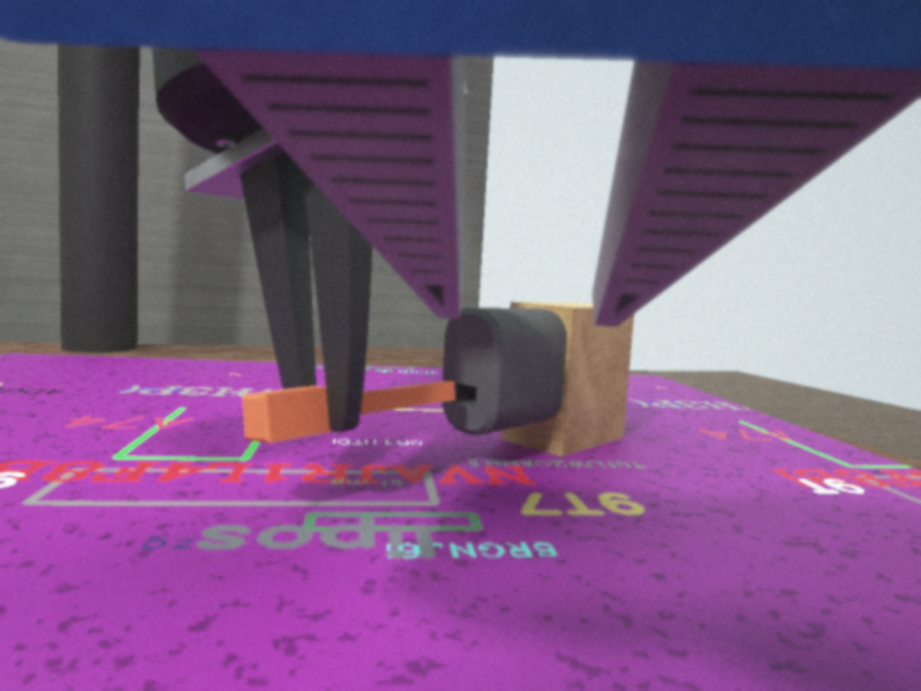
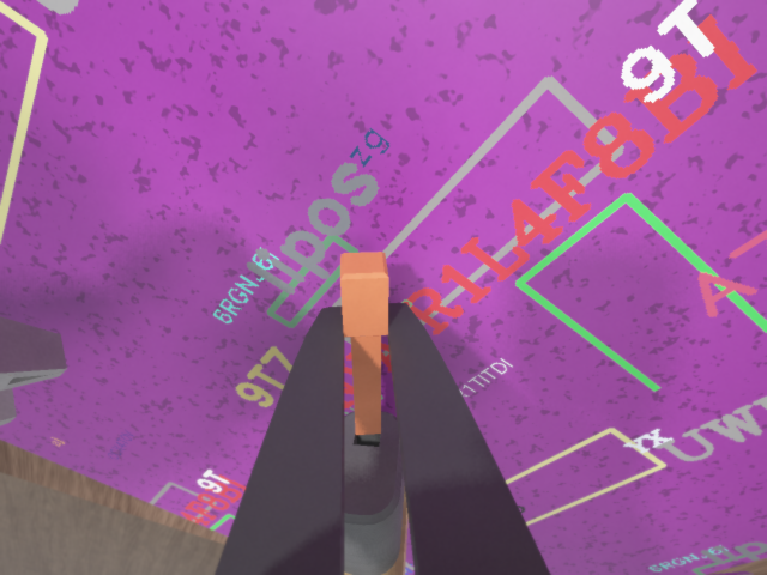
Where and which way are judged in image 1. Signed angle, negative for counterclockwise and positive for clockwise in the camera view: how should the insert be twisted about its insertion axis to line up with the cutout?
10°

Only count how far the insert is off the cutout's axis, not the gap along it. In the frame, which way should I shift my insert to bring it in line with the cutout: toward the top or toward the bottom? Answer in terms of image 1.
bottom
